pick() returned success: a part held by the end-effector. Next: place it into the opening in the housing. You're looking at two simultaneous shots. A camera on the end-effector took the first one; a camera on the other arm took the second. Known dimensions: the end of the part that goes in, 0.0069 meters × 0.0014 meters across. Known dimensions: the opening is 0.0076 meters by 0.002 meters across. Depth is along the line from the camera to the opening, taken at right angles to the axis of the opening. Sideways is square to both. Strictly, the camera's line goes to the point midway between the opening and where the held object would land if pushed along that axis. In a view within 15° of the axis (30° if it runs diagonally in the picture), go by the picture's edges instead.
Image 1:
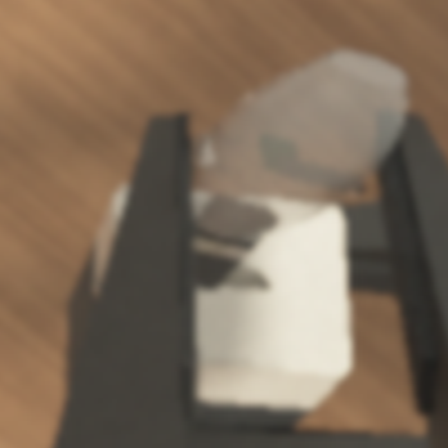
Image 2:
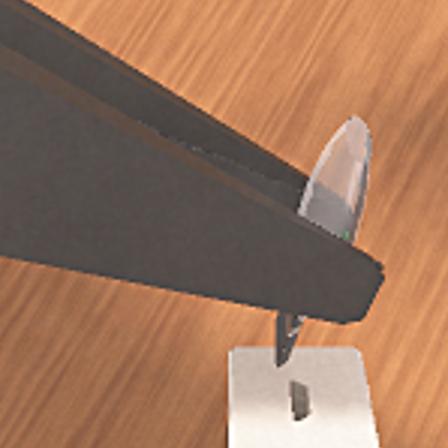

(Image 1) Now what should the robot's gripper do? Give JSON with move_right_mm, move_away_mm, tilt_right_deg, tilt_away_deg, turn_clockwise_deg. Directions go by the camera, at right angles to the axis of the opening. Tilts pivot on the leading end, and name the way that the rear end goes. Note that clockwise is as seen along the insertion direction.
{"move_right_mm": 3.9, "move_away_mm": 4.6, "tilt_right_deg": -8, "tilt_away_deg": -17, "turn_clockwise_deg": 1}
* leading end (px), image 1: x=178, y=278
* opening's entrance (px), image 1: x=231, y=276
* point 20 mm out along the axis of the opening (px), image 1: x=290, y=184
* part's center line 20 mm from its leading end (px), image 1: x=294, y=151
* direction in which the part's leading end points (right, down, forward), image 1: [-0.46, 0.66, 0.60]
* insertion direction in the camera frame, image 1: [-0.21, 0.57, 0.80]
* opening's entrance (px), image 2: x=300, y=400
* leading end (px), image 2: x=280, y=345
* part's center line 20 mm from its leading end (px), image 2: x=326, y=223
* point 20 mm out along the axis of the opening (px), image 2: x=309, y=246
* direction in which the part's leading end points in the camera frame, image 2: [-0.19, 0.63, 0.76]
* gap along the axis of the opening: 3.6 mm
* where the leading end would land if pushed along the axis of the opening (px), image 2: x=279, y=370
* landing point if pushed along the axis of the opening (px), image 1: x=170, y=293
